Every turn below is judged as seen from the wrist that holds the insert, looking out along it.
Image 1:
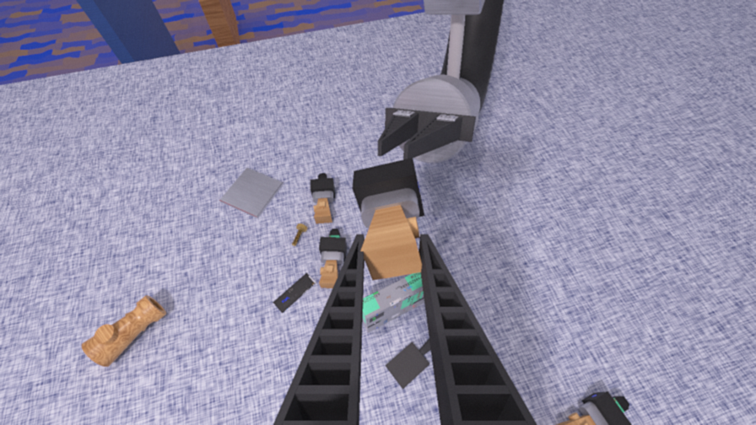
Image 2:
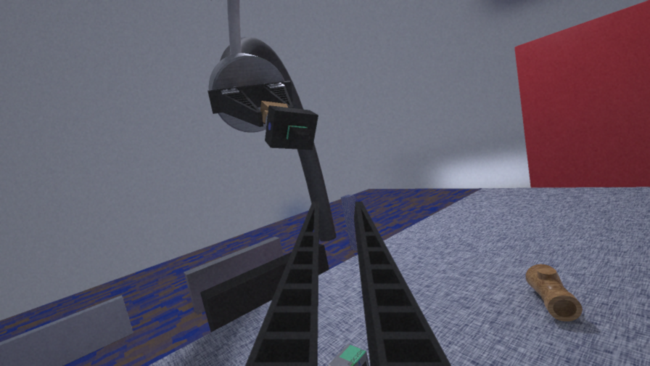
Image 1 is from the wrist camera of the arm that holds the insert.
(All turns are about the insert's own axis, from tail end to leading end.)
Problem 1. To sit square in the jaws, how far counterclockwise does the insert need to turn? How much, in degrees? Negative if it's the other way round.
-15
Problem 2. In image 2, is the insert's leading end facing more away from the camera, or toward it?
Toward
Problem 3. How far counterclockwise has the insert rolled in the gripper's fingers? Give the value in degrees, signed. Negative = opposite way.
15
